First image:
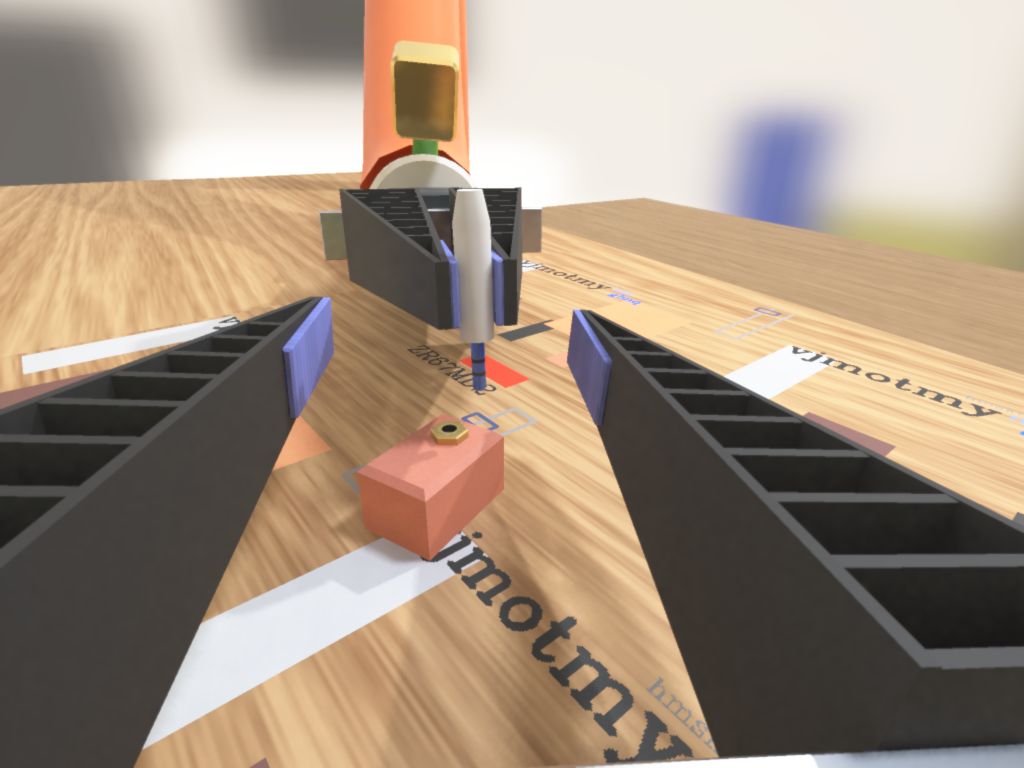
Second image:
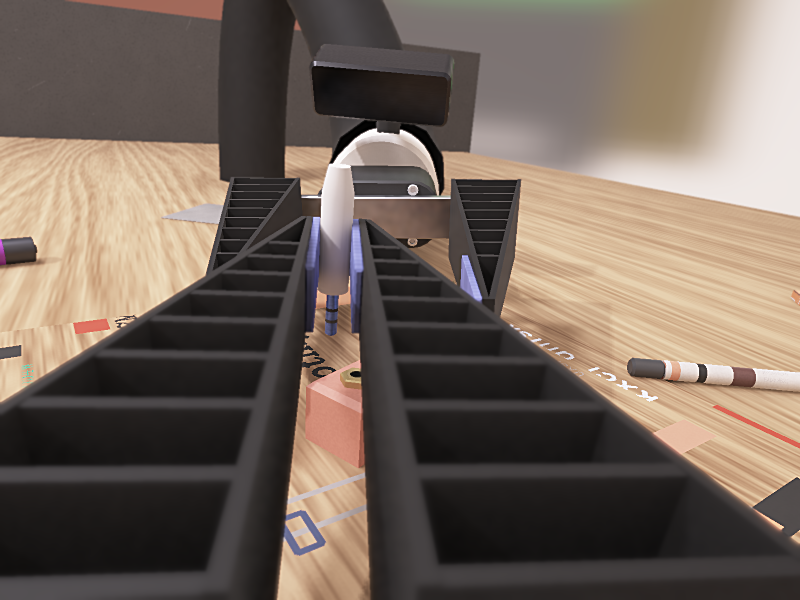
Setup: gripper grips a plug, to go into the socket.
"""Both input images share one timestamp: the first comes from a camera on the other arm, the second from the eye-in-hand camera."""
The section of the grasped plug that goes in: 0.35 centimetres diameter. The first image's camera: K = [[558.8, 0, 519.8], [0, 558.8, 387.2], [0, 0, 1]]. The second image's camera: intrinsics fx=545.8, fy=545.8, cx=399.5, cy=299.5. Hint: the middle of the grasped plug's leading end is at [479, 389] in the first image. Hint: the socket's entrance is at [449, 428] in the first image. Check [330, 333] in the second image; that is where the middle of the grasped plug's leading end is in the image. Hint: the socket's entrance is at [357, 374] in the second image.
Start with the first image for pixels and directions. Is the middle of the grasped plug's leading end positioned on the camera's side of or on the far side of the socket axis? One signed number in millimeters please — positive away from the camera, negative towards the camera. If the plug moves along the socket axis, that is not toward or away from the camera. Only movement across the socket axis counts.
-0.9

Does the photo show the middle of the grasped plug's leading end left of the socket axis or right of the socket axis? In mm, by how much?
right, 8.3 mm

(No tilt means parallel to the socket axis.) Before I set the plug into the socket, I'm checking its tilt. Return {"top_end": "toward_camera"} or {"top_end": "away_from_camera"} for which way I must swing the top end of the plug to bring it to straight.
{"top_end": "toward_camera"}

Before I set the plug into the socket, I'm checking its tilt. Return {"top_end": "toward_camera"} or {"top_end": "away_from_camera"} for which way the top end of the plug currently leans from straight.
{"top_end": "away_from_camera"}

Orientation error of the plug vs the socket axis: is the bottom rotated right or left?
right

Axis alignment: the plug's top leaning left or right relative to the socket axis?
left

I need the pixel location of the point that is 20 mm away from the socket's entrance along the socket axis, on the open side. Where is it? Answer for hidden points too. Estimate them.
[446, 360]

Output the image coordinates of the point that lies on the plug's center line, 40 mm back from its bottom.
[471, 229]

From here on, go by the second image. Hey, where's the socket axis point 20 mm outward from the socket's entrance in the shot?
[359, 311]

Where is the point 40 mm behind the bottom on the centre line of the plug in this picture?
[338, 198]

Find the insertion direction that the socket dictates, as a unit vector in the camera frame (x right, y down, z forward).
[-0.07, 0.94, 0.34]

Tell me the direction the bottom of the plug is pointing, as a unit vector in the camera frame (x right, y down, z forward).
[-0.10, 0.92, 0.39]

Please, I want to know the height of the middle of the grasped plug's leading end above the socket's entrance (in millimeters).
12.1 mm

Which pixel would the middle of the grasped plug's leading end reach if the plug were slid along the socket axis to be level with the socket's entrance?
[329, 371]

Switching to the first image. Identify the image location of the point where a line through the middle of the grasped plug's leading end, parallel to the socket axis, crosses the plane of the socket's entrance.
[480, 429]

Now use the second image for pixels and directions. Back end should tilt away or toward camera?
away

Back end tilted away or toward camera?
toward
